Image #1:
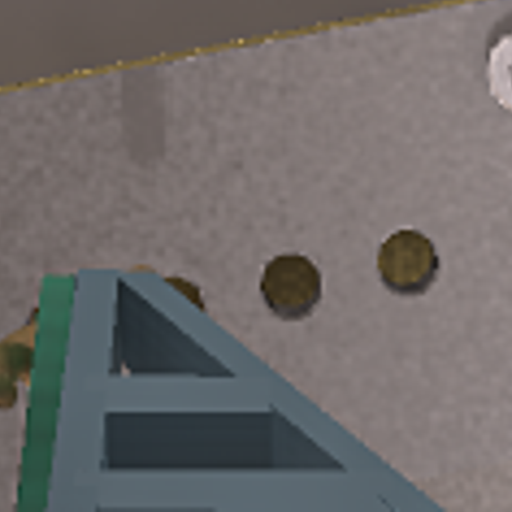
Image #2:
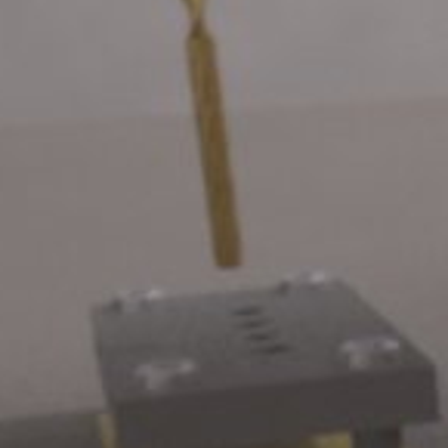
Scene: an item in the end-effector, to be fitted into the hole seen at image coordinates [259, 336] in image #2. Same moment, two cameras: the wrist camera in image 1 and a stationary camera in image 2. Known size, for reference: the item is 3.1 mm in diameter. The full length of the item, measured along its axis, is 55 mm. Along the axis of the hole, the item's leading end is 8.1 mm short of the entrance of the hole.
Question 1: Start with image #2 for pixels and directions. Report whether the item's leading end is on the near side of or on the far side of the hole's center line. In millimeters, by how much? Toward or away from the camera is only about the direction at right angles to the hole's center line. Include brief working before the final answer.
Leading end at [229, 266], hole at [259, 336]
Gap along the axis ≈ 8.1 mm
Pushed straight in, it lands at [236, 340]
Its miss has a component of 2.8 px to the near side
Scale that way ≈ 1.65 px/mm
Offset = 2.8 / 1.65 = 1.7 mm
Final answer: 1.7 mm to the near side
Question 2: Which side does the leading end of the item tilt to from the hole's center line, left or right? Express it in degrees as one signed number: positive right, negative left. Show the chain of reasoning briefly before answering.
Leading end at [229, 266]
20 mm back along its center line: [205, 80]
If it were straight, that would be at [213, 77]
The difference has a component of 8.1 px left
At about 9.76 px/mm, that's 8.1 / 9.76 = 0.8 mm
Its tail end leans asin(0.8 / 20) = 2° that way, so its leading end points right
Final answer: 2
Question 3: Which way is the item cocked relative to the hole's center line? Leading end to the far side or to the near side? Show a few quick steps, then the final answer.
If it were straight, the item would be seen about 82° from end-on
It's seen about 76° from end-on
Its tail end leans 82 - 76 = 6° to the near side, so its leading end points to the far side
Final answer: far side
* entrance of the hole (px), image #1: [173, 308]
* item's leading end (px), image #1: [141, 288]
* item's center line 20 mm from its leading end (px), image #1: [91, 320]
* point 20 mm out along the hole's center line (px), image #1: [163, 352]
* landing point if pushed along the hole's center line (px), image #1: [146, 274]
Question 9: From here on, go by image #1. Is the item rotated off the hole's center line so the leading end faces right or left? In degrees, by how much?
6 degrees right
